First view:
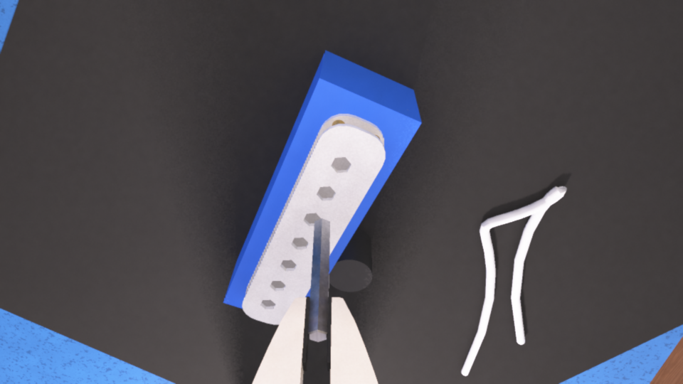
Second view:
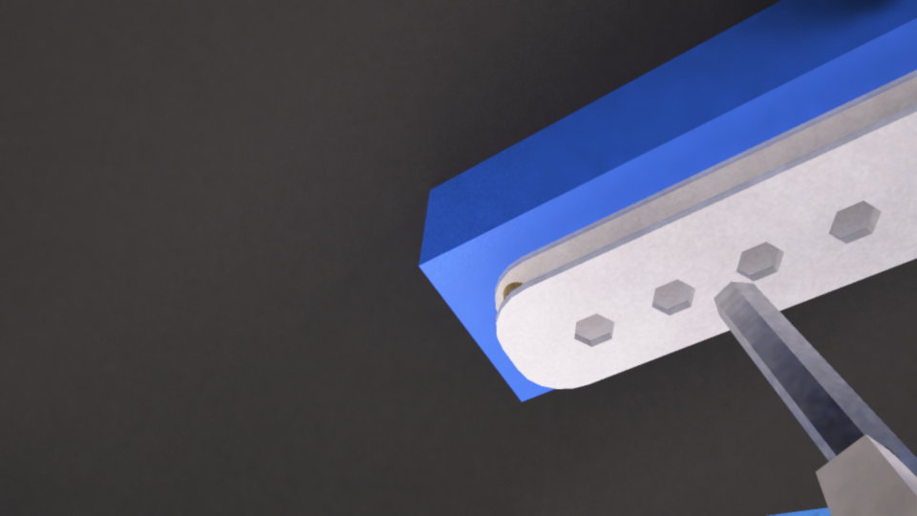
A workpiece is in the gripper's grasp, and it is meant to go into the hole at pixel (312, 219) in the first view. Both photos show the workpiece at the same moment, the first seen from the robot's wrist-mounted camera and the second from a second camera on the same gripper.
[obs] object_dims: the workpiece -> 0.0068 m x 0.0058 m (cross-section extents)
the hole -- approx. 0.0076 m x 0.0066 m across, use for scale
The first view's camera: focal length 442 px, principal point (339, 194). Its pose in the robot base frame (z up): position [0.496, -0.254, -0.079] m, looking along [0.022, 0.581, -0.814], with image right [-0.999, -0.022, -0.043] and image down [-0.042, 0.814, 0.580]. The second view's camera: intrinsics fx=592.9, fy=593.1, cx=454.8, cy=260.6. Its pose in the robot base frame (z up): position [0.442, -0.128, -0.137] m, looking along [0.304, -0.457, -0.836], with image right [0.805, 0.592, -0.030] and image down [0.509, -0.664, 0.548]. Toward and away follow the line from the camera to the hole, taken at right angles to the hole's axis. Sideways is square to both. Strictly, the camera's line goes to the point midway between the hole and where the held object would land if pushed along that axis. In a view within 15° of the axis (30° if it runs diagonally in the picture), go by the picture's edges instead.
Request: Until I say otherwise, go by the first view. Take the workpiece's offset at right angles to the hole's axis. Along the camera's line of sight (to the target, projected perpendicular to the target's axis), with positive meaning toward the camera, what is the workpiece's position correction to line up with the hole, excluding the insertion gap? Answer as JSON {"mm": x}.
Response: {"mm": -5}
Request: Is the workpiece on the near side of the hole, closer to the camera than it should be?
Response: Yes
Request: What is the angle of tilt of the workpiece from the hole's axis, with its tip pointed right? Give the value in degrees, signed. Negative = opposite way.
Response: -3
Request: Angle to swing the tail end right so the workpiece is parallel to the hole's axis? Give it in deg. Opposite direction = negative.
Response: -3
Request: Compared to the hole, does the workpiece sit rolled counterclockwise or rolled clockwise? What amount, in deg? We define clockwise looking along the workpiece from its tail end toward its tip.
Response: Counterclockwise, 24°
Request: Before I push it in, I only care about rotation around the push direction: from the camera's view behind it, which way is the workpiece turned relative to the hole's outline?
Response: Counterclockwise
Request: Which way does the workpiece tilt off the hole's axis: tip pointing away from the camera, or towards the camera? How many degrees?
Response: Towards, 6°
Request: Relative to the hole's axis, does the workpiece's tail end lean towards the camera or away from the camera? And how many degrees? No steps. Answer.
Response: Away, 6°
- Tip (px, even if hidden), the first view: (322, 223)
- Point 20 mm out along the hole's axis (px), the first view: (307, 254)
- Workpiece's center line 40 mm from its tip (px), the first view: (318, 315)
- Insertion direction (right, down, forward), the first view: [0.04, -0.58, 0.81]
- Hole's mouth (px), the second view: (759, 262)
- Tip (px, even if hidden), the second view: (734, 298)
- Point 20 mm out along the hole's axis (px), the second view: (821, 346)
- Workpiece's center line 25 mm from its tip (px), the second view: (829, 411)
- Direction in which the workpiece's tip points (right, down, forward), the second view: [0.00, -0.45, 0.89]
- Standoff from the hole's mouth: 8 mm
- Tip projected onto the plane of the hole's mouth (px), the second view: (716, 267)
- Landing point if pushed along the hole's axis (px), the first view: (323, 210)
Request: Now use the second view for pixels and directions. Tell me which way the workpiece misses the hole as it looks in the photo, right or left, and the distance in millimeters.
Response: Left, 6 millimeters
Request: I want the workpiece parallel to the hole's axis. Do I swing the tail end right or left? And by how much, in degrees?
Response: Left, 6°
